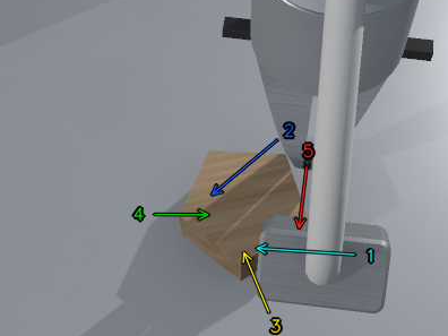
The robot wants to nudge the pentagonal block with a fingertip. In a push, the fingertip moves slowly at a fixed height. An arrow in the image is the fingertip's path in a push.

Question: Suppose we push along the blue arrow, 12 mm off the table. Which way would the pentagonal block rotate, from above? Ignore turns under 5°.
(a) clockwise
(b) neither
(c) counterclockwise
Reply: c
